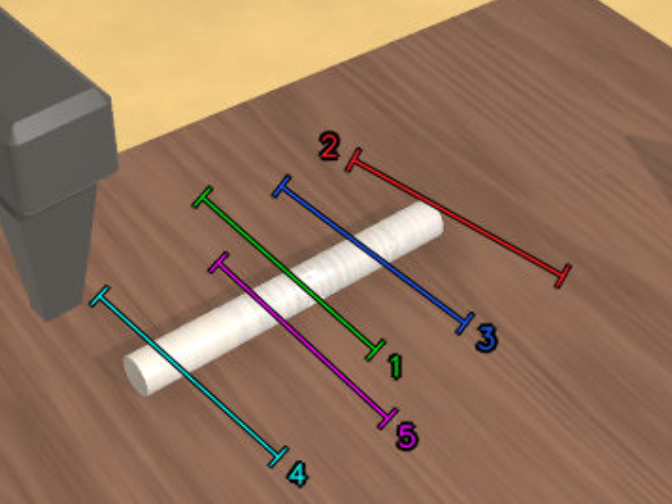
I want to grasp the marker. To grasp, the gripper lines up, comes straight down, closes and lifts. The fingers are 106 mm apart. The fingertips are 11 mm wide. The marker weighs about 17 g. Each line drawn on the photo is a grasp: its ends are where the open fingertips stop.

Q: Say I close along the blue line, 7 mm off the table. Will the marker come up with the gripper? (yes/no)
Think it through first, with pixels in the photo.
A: Open fingertips: (281, 186) and (465, 323)
Way in: clear.
The fingers overlap it by 9 mm from their tips.
Width at the pads: 16 mm
Once gripped, the pads press on it head-on.
Weight: about 17 g
Center of mass: (290, 293), 39 mm horizontally from the middle of where it's gripped
The pads can hold that.
Answer: yes
